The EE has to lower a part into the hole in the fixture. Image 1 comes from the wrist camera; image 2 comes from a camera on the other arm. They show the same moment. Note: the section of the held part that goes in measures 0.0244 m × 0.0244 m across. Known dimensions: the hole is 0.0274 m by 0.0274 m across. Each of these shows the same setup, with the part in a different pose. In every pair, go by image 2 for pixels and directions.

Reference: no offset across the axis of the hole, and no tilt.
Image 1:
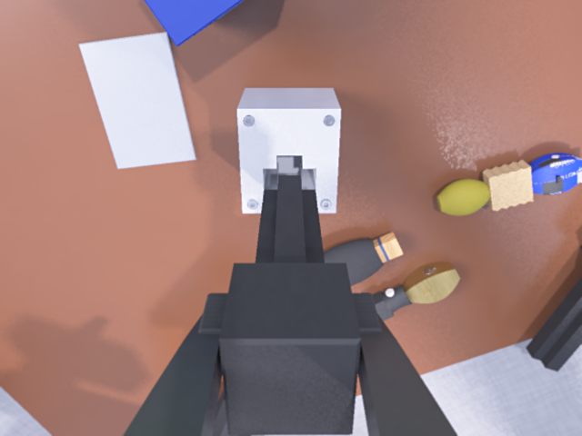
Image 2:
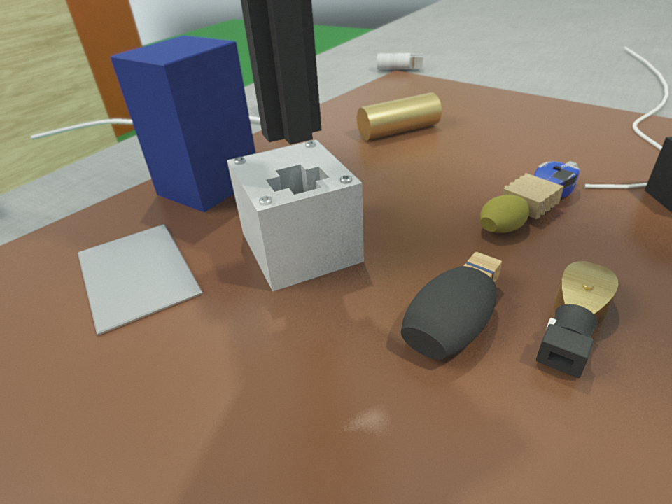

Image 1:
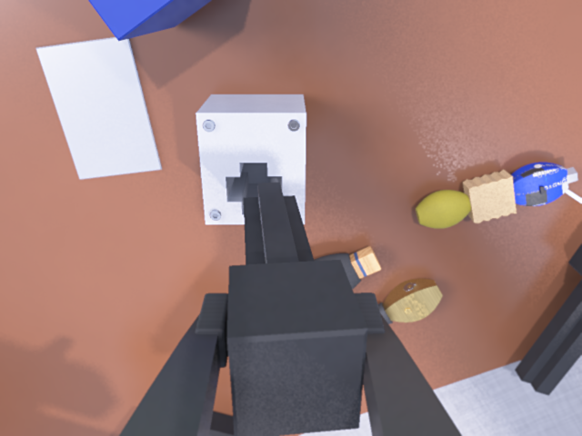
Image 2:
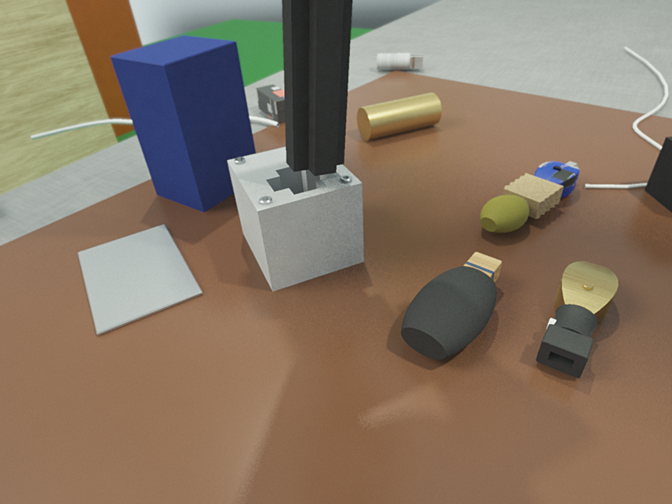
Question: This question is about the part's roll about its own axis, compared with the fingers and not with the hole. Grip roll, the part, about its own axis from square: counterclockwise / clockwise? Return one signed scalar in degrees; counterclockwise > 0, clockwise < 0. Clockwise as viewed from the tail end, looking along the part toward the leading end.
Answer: 0
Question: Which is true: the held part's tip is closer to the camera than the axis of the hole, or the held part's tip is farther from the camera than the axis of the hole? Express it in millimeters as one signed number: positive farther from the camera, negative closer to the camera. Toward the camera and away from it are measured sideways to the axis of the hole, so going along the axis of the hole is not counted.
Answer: -3
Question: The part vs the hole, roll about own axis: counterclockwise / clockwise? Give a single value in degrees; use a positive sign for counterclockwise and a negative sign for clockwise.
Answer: 0
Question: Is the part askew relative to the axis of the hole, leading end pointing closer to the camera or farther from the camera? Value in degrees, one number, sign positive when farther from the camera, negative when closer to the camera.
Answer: -2
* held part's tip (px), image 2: [315, 163]
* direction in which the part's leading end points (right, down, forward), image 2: [-0.04, 0.82, 0.57]

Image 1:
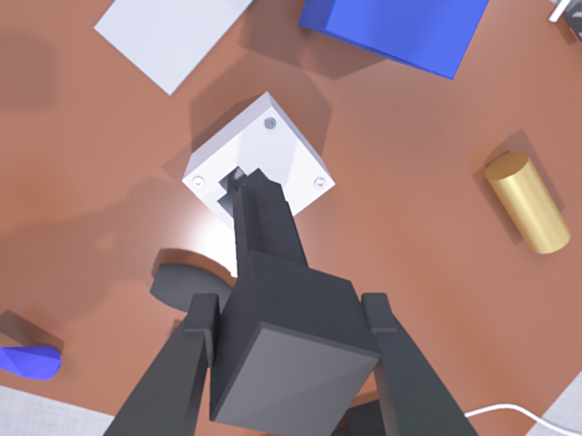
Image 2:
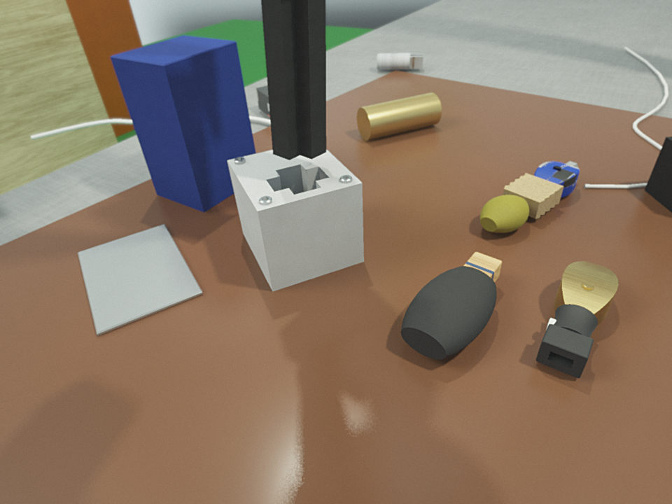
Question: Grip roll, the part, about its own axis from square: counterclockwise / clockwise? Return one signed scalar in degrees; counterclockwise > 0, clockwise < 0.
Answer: -25
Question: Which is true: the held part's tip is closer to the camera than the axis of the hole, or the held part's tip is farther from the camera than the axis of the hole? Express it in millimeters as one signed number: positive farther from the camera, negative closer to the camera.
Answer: 6
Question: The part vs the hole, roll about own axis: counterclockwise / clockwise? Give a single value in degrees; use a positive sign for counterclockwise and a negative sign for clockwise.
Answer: 27
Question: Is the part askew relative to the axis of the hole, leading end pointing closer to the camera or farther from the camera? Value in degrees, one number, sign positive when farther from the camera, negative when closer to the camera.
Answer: -1
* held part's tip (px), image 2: [299, 149]
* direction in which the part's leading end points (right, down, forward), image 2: [-0.01, 0.81, 0.58]
